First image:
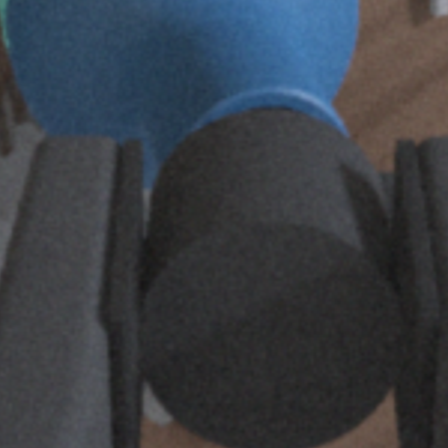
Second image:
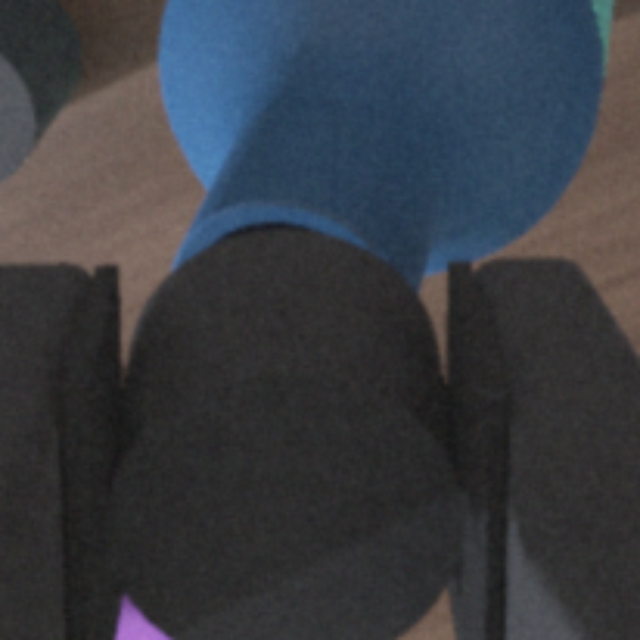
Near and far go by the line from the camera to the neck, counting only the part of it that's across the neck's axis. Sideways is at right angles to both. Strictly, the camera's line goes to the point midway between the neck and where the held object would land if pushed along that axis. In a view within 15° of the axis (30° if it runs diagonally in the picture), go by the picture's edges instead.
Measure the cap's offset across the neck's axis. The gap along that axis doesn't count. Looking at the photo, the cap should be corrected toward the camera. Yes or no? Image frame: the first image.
No
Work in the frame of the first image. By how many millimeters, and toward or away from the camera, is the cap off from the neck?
1 mm toward the camera.
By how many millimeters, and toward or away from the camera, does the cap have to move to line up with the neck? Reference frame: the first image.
1 mm away from the camera.
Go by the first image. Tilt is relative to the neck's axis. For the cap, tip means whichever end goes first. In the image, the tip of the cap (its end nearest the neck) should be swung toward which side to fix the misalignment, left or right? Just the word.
left
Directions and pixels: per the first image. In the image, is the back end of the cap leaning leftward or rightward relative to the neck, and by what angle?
Leftward, 13°
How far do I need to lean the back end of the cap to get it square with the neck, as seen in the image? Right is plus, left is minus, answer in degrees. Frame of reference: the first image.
13°
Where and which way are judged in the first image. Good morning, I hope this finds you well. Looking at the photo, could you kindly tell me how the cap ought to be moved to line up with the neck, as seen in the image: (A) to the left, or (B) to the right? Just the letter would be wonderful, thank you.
B
